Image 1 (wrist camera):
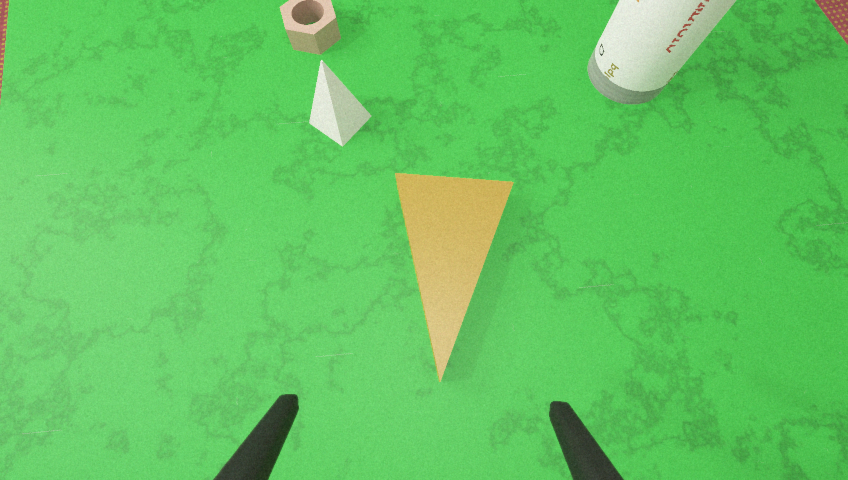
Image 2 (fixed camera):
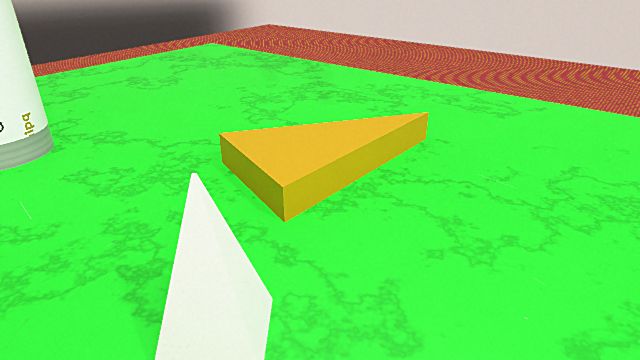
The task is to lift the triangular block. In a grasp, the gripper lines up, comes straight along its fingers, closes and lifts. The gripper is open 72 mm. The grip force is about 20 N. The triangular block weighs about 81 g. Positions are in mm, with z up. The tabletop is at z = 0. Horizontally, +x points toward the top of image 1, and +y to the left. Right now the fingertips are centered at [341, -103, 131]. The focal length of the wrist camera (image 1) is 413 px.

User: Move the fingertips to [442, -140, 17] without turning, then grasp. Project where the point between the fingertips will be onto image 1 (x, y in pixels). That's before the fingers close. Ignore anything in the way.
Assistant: [483, 222]

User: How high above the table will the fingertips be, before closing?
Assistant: 17 mm

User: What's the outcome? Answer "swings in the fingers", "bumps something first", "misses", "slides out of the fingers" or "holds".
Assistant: bumps something first
